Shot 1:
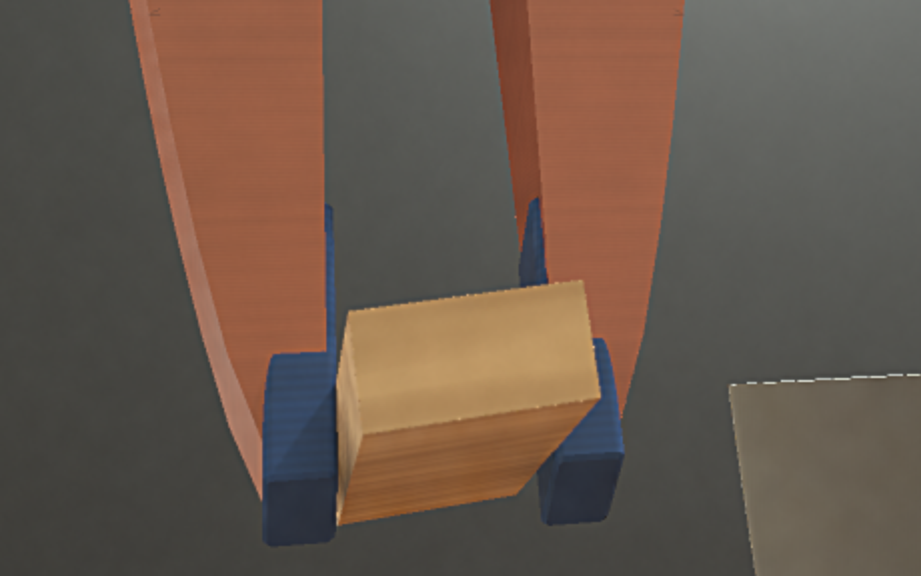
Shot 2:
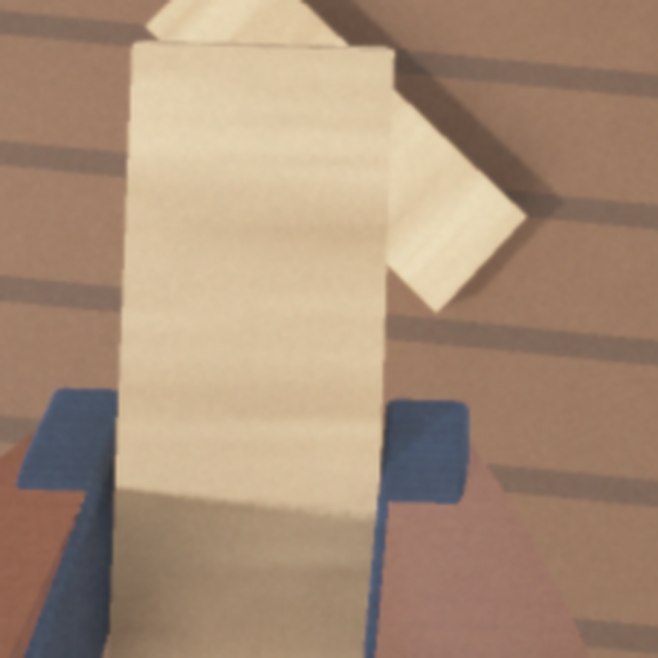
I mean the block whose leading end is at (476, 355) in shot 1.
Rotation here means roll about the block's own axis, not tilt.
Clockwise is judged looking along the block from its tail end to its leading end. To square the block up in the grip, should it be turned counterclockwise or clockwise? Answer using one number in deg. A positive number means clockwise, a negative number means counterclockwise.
-6
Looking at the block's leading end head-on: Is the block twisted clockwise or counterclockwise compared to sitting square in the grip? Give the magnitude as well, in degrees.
Counterclockwise, 6°
